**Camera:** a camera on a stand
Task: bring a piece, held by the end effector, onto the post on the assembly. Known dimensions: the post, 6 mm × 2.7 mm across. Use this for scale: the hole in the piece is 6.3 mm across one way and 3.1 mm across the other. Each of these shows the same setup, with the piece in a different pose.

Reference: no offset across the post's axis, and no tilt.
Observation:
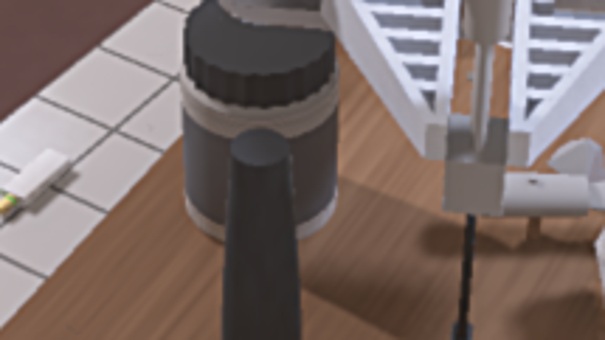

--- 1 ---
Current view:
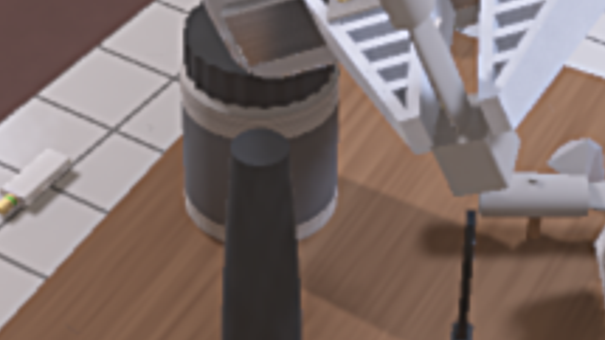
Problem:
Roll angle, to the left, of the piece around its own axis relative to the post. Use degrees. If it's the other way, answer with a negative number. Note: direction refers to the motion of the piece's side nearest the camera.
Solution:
7
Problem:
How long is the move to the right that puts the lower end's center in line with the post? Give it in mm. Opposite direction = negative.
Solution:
-2.8
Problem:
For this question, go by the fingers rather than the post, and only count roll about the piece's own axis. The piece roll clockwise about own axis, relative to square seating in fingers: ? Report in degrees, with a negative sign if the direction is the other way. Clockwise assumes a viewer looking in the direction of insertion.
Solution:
7
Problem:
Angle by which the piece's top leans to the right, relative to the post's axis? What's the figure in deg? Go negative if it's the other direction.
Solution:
-24
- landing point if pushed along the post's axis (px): (483, 216)

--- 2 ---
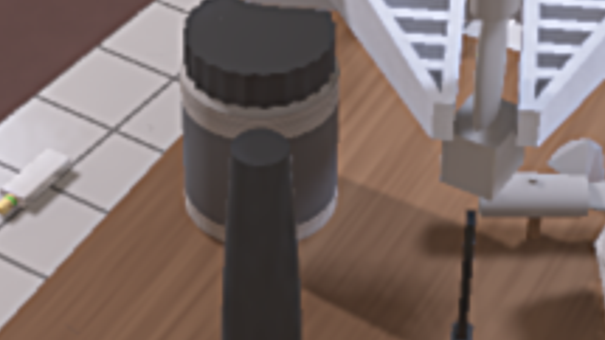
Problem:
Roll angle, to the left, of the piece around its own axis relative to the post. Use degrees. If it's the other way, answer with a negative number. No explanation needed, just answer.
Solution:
25
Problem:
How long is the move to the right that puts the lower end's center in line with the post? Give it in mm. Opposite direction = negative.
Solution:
-1.6
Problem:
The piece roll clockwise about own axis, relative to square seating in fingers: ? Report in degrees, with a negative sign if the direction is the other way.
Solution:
25
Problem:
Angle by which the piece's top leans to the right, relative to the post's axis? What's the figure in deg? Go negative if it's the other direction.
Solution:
0
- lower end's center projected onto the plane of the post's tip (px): (477, 217)

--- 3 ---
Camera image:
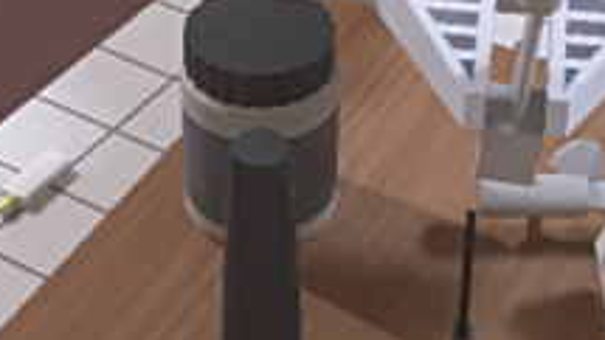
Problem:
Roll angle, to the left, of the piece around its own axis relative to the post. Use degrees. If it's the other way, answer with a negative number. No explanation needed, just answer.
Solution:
1
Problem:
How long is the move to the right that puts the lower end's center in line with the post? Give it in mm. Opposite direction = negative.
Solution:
-6.9
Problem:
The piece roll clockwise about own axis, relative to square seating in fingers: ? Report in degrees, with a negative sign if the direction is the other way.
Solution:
0
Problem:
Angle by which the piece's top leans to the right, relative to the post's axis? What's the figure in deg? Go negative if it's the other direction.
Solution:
5
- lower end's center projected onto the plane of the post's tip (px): (501, 199)

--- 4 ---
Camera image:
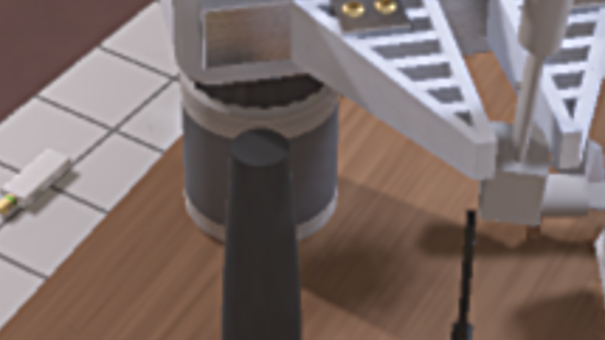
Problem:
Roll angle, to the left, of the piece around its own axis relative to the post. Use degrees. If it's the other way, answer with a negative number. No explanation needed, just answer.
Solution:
-1
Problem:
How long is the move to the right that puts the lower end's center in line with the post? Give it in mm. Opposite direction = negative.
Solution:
-8.5
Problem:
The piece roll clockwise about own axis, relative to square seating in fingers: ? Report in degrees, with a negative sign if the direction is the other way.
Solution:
17
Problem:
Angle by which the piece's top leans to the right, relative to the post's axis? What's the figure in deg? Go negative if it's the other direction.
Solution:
4
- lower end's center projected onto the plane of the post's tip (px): (506, 221)

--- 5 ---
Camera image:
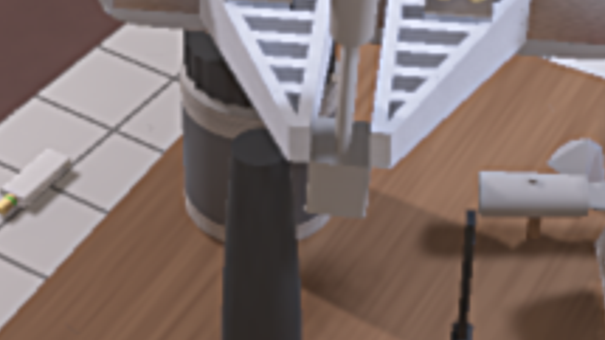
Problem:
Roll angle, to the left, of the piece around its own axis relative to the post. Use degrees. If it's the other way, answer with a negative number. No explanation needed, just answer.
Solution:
0
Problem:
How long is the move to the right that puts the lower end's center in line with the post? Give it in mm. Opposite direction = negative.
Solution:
32.2
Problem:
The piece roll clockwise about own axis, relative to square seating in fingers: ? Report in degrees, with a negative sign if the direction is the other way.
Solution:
-1
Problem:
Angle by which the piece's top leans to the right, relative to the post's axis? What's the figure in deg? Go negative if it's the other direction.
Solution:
2
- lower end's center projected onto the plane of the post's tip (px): (338, 203)

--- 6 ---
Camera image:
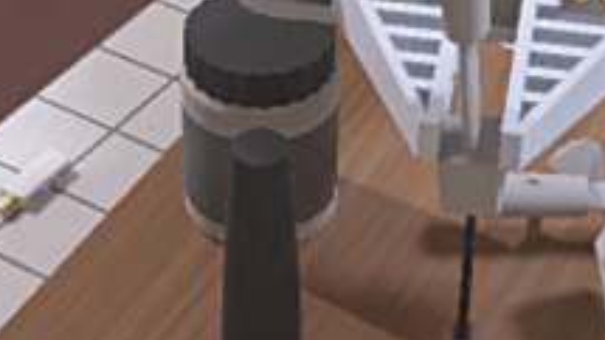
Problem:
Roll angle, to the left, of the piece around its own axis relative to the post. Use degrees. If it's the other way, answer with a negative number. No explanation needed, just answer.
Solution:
4
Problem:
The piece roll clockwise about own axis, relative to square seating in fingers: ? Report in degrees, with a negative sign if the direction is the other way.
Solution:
0
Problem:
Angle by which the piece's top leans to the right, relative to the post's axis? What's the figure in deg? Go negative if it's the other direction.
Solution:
-5
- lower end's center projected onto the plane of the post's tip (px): (471, 220)

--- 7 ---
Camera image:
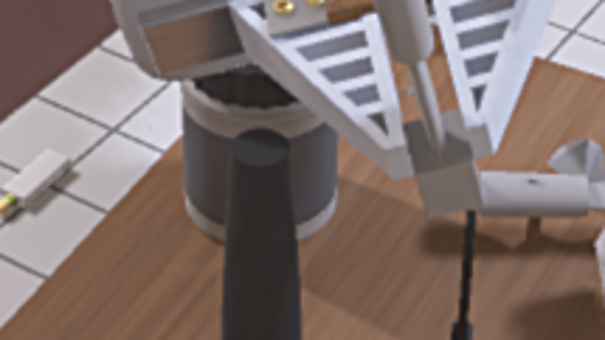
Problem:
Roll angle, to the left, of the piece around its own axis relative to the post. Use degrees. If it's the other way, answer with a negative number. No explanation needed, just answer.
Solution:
-13
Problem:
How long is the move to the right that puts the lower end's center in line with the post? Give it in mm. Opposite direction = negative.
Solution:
5.5
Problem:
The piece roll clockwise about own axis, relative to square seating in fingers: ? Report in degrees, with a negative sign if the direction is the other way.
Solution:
0
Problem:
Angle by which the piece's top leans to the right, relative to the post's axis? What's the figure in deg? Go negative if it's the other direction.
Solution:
-13
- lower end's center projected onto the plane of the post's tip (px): (448, 212)
